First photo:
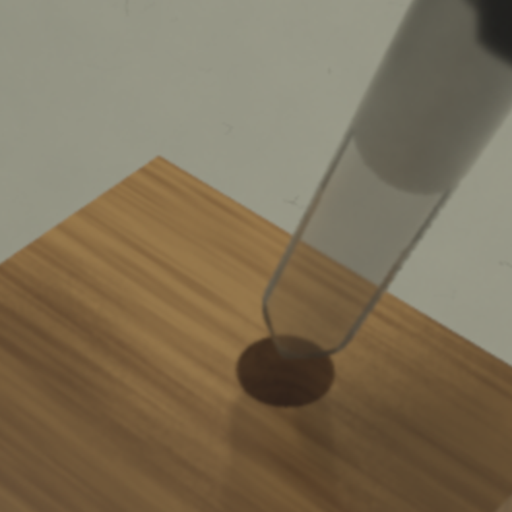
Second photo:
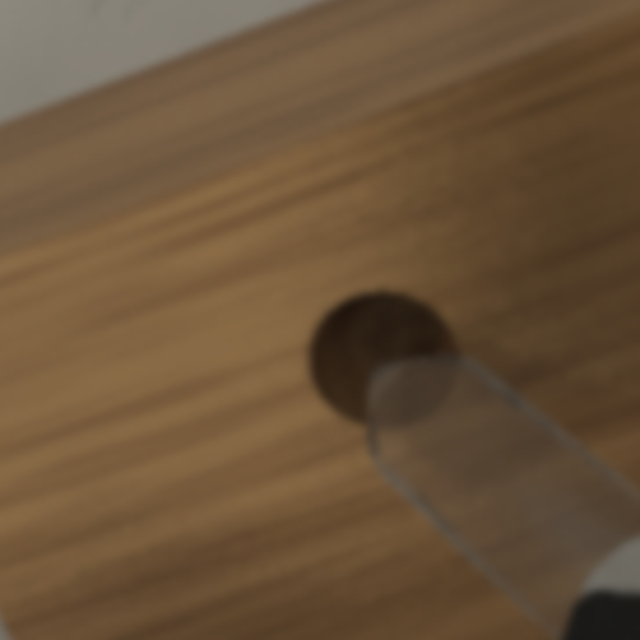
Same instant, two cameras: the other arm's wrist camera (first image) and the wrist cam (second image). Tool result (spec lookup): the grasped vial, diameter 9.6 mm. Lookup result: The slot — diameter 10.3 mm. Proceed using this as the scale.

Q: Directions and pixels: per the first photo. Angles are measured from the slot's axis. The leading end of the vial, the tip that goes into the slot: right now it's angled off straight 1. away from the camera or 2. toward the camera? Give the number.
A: 1
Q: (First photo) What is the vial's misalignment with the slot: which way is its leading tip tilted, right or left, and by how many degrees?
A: Left, 13 degrees
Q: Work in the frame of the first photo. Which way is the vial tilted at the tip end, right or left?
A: Left
